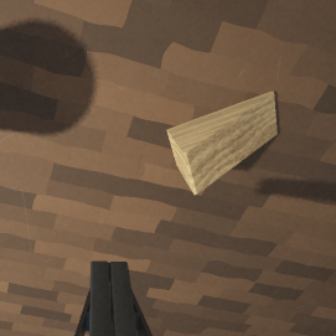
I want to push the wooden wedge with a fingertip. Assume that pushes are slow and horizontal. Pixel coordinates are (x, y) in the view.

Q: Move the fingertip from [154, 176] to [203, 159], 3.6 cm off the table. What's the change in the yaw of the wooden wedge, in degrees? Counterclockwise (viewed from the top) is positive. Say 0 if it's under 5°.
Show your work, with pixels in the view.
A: In the view, it goes mostly right.
The center of mass is at [213, 143]. Projected to the push's height, it's at [224, 154].
The push's line passes through the center of mass.
Pushing right, through the center of mass, slides it with almost no turn.
Answer: 0
